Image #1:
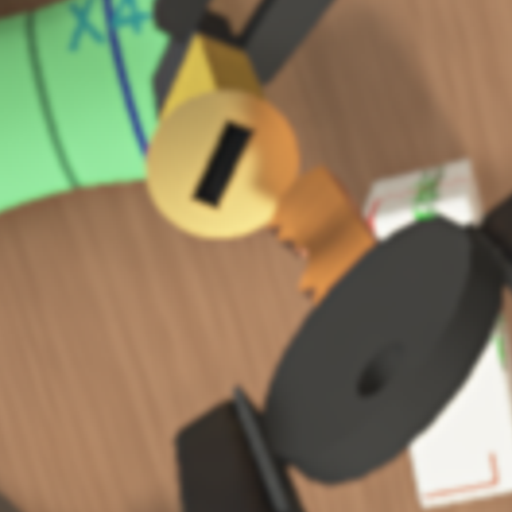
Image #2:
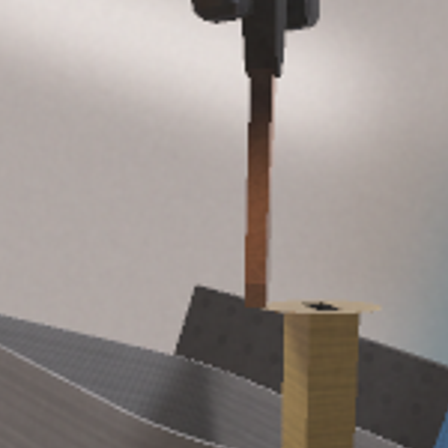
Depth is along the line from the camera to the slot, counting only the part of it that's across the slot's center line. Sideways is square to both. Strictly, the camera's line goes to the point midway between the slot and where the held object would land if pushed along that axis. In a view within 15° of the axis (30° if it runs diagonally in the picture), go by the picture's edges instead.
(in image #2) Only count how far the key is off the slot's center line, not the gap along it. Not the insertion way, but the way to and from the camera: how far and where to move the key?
2 mm farther from the camera

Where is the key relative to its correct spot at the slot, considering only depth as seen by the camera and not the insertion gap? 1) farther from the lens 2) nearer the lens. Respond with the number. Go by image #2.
2

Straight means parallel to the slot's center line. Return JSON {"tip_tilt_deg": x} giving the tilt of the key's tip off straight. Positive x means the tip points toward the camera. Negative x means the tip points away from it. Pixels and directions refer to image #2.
{"tip_tilt_deg": -2.8}

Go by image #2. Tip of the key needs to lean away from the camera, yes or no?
No

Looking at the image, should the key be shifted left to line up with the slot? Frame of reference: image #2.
No
